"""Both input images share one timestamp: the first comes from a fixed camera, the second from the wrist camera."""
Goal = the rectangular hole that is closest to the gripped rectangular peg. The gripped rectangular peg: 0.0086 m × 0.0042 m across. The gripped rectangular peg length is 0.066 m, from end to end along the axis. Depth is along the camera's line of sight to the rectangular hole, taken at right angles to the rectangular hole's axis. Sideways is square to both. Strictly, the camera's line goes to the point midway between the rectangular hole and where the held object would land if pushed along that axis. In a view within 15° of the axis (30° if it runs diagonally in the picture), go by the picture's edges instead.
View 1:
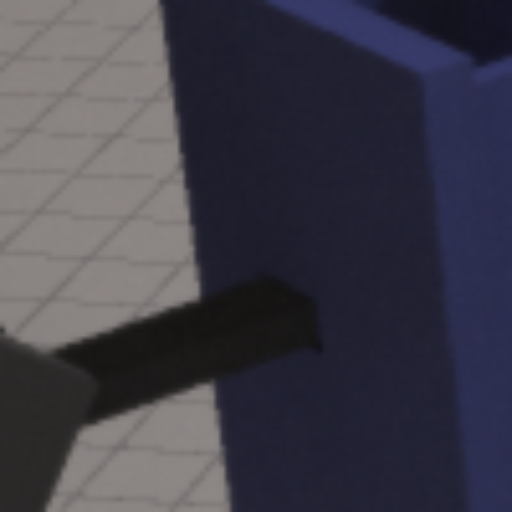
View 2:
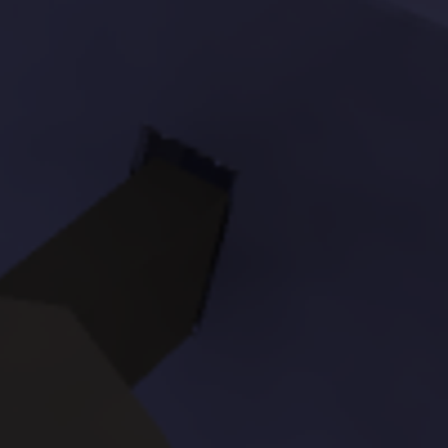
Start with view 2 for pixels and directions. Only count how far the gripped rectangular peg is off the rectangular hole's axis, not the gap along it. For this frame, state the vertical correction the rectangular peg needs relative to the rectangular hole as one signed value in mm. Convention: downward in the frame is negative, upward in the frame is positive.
+0.7 mm

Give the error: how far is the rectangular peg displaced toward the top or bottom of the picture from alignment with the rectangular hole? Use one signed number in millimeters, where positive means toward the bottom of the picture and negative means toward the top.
+0.7 mm

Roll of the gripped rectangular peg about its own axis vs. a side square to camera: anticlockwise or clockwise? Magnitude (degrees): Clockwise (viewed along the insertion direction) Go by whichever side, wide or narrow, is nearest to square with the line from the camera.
Anticlockwise, 29°
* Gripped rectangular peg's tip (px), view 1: (290, 309)
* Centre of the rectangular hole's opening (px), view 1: (289, 311)
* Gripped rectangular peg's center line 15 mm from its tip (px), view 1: (152, 358)
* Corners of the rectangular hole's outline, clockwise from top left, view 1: (259, 273), (314, 302), (320, 350), (265, 321)
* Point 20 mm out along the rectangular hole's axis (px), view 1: (104, 377)
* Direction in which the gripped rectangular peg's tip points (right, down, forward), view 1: [0.72, -0.34, 0.60]
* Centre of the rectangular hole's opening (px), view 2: (169, 231)
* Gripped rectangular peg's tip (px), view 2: (174, 245)
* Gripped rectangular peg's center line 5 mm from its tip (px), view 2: (127, 284)
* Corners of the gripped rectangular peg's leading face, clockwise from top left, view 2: (156, 156), (228, 192), (191, 333), (121, 296)
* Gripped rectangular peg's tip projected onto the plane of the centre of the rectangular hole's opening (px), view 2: (175, 244)
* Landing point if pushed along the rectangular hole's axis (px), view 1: (292, 308)

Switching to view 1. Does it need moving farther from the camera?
Yes.

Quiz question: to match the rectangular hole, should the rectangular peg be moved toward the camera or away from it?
Away from it
